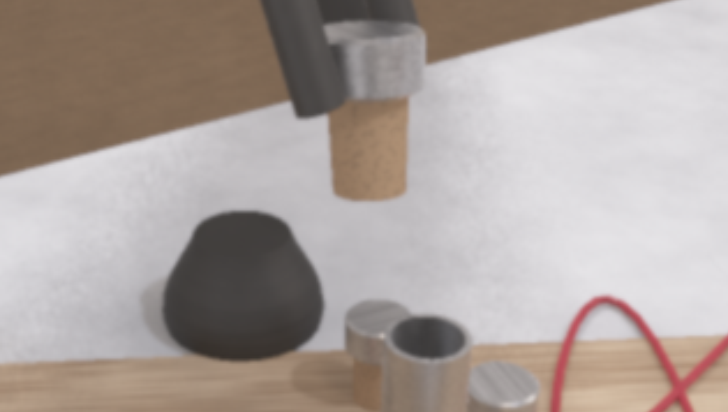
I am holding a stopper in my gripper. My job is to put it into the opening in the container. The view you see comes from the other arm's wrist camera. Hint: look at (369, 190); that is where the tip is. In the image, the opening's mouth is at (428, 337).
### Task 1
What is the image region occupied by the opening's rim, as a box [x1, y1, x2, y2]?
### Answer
[390, 316, 466, 359]
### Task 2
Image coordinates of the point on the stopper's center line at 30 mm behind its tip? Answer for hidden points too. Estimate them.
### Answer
(366, 51)
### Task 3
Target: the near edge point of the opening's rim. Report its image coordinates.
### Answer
(428, 359)
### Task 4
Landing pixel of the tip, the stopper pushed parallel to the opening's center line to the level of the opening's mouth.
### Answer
(364, 346)
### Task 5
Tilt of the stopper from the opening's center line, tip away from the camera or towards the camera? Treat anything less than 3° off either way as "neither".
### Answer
Towards
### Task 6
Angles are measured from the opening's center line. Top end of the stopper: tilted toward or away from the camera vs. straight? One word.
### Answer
away
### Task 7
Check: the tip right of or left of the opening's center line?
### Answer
Left
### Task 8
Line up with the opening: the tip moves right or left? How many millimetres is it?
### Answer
Right, 14.6 mm
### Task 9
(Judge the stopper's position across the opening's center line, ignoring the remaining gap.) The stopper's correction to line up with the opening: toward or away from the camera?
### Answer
Away
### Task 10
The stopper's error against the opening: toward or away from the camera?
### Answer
Toward
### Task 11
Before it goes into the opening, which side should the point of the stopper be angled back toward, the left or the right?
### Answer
It should be angled back toward the left.
